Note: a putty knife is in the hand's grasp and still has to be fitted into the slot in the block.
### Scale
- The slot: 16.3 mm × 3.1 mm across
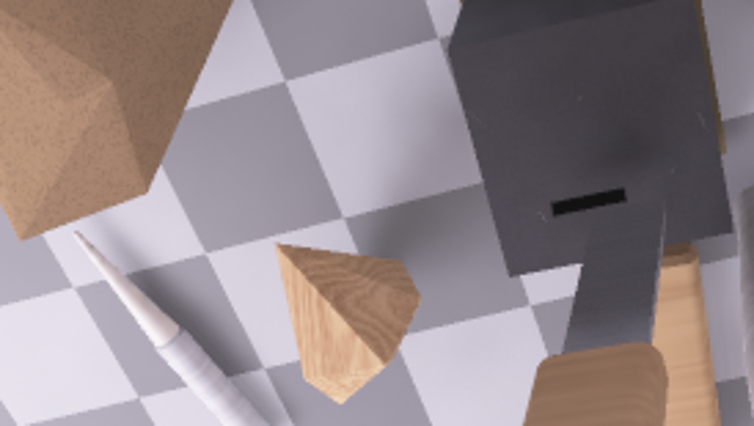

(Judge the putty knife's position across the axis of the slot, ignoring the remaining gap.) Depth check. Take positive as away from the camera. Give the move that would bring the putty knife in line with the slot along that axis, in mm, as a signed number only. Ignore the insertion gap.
+3.1
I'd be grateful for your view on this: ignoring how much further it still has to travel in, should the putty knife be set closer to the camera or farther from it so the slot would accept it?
farther
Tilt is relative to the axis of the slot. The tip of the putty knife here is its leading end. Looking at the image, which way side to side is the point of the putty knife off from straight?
Right
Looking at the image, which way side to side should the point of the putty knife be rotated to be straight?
Left
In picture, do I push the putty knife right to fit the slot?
No
